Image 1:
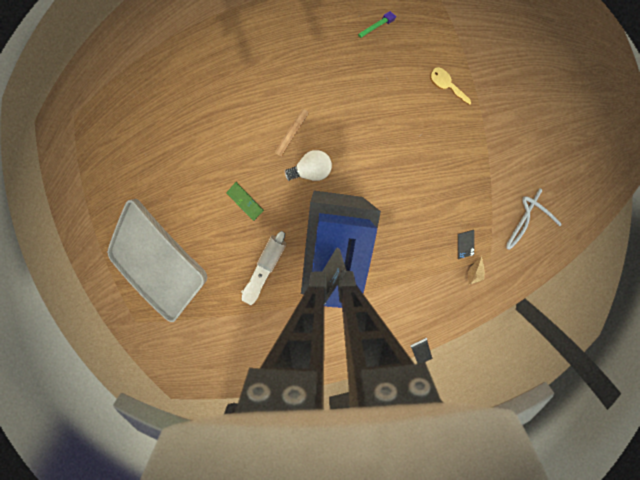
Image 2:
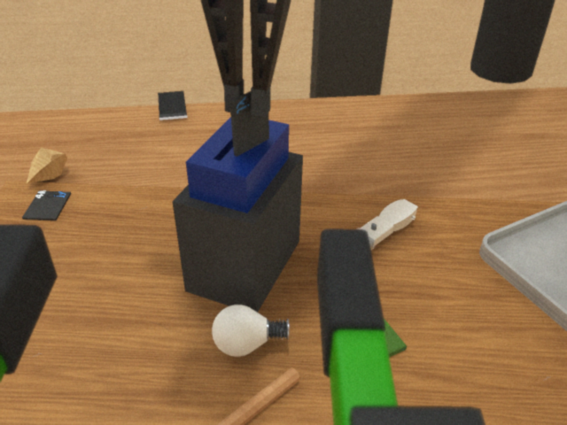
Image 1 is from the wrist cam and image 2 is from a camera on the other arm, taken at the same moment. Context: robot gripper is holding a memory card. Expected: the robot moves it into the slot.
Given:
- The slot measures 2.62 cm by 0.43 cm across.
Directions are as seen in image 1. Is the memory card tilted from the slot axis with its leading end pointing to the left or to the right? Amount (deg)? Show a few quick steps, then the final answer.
Leading end at (328, 264)
30 mm back along its center line: (331, 288)
If it were straight, that would be at (330, 290)
The difference has a component of 1.5 px to the right
At about 2.06 px/mm, that's 1.5 / 2.06 = 0.7 mm
Its tail end leans asin(0.7 / 30) = 1° that way, so its leading end points to the left
So: left, 1°

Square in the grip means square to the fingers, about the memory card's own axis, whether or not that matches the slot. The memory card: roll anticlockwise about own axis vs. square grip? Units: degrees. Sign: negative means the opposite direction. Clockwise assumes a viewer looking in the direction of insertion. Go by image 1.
-30

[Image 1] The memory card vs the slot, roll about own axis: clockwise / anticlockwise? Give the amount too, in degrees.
clockwise, 22°

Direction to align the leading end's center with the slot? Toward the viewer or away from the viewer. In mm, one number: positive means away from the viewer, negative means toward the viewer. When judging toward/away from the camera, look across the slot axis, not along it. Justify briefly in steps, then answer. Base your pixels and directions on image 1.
Image 1: leading end at (328, 264), slot at (348, 259)
Image 2: leading end at (252, 147), slot at (228, 147)
Let g be the gap along the axis, d the offset away from image 1's camera, and s the offset to the right in image 1
s ≈ -12.8 mm
In image 1 it looks -0.1 mm out along the axis: 0.41 g + 0.91 d + 0.1 s = -0.1
In image 2 it looks -0.3 mm out along the axis: 0.85 g + 0.52 d + 0.1 s = -0.3
Solving: g = 0.5 mm, d = 1.1 mm
So: -1.1

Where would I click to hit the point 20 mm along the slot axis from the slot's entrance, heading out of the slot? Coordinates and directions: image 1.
(353, 274)

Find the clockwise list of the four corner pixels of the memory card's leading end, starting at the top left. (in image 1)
(336, 247), (339, 248), (320, 280), (317, 279)

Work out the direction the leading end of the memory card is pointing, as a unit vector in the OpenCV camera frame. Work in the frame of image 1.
[-0.02, -0.29, 0.96]

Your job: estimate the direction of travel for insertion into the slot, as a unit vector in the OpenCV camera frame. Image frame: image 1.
[0.01, -0.32, 0.95]

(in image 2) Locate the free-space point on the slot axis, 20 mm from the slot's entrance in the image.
(226, 114)

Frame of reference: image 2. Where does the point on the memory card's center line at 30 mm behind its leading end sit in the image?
(249, 96)

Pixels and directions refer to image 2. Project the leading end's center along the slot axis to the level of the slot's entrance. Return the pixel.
(252, 147)

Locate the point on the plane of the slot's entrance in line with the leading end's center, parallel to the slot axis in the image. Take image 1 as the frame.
(328, 264)

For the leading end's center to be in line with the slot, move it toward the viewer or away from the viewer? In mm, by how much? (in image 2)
away, 1.1 mm

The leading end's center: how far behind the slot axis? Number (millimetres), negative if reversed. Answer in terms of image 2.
-1.1
